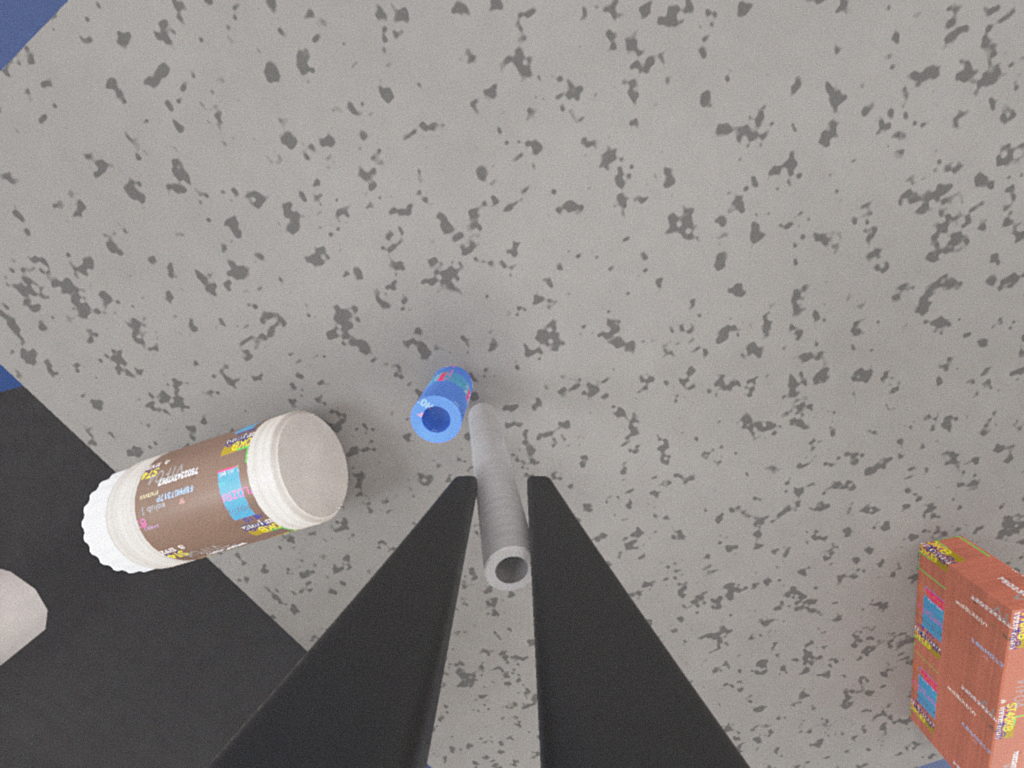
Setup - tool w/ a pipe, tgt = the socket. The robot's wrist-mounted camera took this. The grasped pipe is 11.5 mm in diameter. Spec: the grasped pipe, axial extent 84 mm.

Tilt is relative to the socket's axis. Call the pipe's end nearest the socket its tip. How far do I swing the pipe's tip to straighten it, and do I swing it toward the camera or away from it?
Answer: 3°, toward the camera
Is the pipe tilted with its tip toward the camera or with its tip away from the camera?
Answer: It's tilted 3° with its tip away from the camera.
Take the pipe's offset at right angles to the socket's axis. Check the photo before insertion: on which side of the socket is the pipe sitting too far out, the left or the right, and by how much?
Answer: The right, 17.3 mm
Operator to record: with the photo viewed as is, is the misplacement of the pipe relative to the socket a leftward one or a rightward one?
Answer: Rightward
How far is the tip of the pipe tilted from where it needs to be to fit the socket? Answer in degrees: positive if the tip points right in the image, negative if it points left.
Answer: -8°
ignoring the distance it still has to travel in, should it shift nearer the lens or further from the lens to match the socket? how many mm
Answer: further from the lens, 9.2 mm
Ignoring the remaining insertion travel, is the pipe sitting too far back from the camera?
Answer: No.
